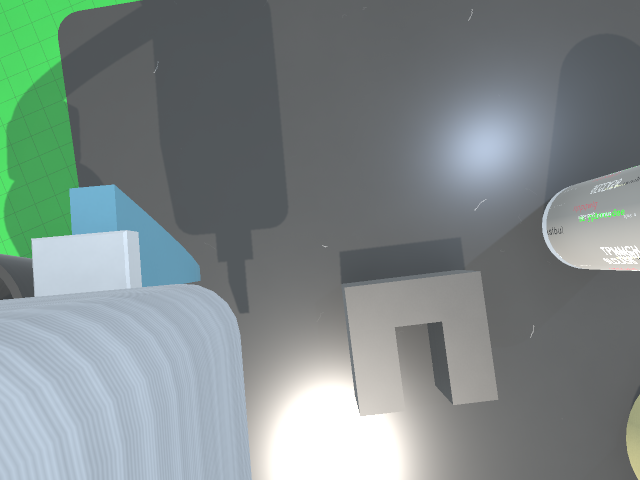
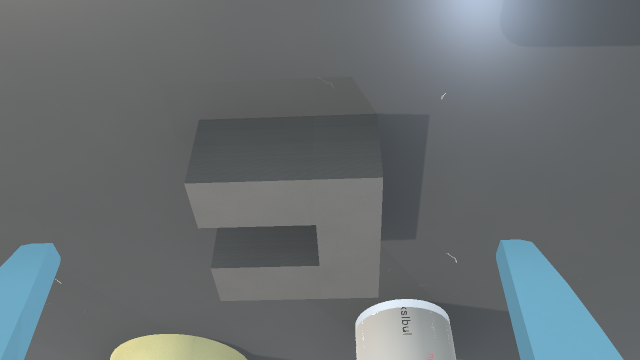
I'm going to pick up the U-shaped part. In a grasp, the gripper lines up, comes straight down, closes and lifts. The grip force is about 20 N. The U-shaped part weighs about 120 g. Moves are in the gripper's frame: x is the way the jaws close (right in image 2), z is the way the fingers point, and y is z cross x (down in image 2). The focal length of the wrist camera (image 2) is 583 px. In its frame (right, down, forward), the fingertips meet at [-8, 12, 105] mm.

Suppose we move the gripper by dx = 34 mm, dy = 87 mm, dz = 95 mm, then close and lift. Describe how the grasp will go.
It's held firmly, and lifts cleanly.
